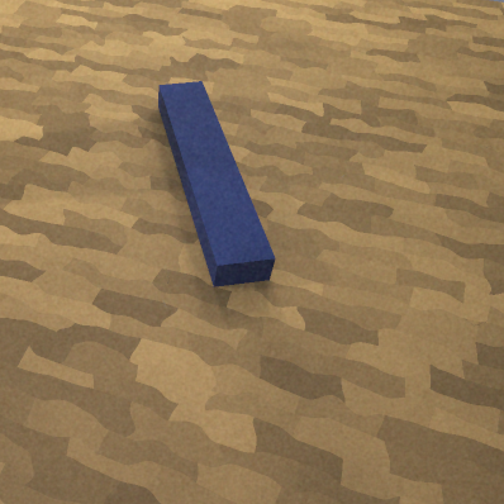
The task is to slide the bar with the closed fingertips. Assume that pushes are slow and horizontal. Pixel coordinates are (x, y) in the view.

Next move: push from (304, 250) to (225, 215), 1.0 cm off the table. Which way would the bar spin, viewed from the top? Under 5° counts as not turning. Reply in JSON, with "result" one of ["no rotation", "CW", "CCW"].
{"result": "CW"}
